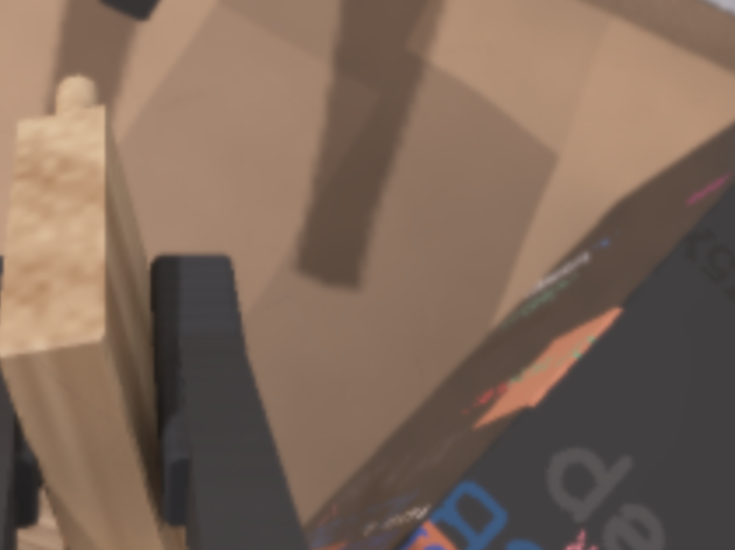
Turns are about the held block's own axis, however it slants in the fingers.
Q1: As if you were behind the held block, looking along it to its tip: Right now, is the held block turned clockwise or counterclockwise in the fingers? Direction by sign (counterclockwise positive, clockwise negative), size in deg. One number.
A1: +13

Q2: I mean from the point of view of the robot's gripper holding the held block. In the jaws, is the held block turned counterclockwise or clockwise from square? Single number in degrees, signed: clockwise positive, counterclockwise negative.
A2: -13

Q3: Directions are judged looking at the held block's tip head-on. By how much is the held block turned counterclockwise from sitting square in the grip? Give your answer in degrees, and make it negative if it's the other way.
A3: -13
